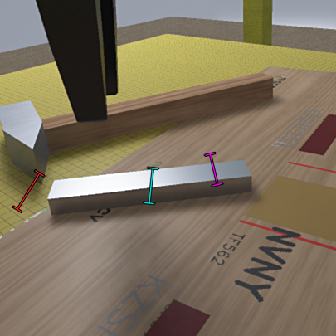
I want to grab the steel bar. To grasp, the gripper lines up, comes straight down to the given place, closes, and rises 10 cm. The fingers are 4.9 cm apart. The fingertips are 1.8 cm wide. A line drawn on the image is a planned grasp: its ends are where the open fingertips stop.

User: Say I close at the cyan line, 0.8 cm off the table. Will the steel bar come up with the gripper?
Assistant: Yes.
